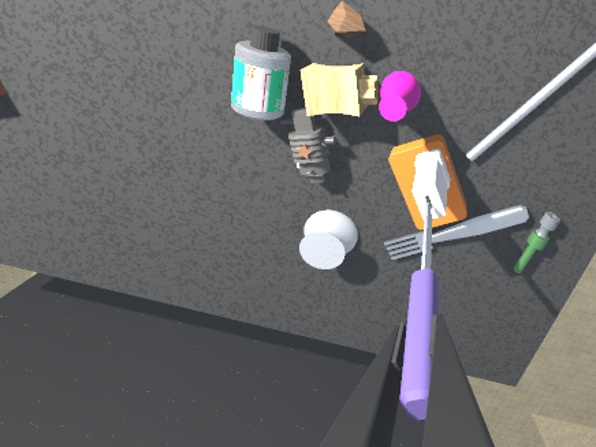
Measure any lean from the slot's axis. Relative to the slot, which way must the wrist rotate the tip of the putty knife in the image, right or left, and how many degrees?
Right, 2 degrees

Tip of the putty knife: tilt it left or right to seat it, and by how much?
Right by 2°
